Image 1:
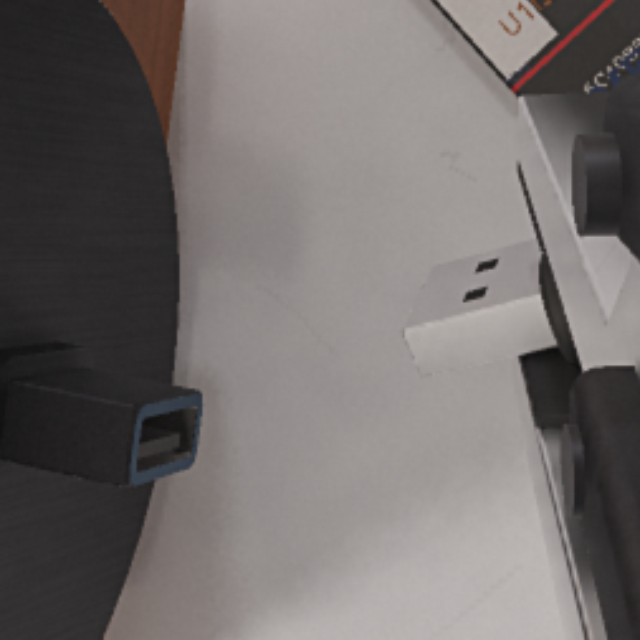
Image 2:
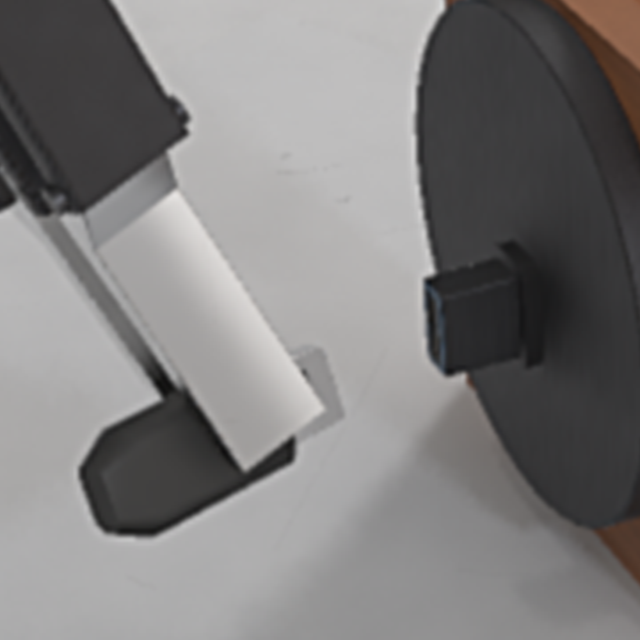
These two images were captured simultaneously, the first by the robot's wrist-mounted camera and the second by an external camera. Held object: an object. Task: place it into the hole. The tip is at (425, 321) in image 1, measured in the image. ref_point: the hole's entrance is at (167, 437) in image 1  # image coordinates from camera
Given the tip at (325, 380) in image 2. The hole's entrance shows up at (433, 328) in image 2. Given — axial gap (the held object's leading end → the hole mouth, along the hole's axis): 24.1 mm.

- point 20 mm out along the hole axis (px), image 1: (374, 481)
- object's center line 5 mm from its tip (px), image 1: (483, 306)
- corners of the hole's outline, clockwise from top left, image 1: (141, 418), (197, 405), (191, 456), (134, 473)
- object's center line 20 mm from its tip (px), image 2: (228, 431)
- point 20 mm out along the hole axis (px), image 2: (316, 361)
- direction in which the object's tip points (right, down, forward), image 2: [0.70, -0.40, 0.59]
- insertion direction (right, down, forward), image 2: [0.92, -0.27, 0.27]
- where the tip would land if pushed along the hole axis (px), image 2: (471, 340)
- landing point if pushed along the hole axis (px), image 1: (160, 276)

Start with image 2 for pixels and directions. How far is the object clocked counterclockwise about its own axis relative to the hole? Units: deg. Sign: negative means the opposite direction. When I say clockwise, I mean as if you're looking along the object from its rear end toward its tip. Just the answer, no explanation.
25

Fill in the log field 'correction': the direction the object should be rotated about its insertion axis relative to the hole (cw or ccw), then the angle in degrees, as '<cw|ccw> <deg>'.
cw 25

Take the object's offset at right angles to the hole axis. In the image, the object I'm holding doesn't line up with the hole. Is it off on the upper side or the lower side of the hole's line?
lower

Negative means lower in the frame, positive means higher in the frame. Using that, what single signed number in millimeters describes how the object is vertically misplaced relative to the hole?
-3.3 mm

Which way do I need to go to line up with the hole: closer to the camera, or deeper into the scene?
Deeper into the scene.

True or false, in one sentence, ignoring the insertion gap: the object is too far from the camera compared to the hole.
False, it is not too far from the camera.

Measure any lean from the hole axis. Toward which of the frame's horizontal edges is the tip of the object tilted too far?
Toward the top edge

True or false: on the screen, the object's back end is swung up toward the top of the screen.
False

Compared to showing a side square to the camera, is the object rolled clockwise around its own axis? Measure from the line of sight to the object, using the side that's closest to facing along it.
yes

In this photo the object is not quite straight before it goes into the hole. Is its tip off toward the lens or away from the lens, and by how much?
Away from the lens, 21°

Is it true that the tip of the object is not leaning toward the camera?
Yes
